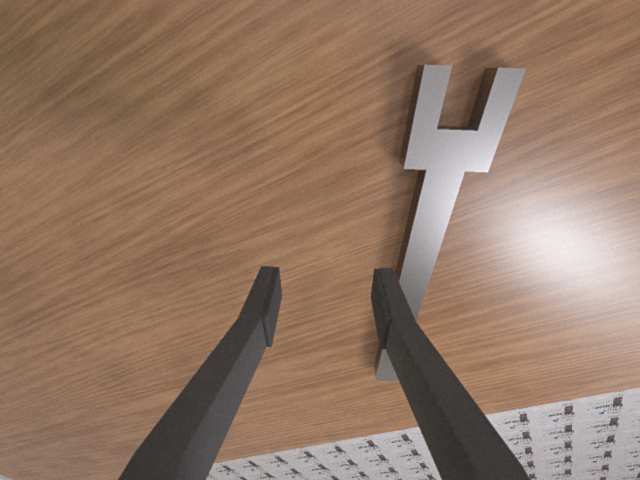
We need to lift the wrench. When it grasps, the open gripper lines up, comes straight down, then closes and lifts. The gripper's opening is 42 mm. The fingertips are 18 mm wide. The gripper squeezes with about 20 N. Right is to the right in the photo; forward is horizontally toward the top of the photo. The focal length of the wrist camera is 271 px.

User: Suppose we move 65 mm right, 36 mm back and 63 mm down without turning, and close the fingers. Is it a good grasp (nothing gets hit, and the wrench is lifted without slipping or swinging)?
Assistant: Yes

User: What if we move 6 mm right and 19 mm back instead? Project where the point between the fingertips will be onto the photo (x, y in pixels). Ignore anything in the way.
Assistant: [338, 311]

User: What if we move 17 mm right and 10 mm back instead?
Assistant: [362, 298]
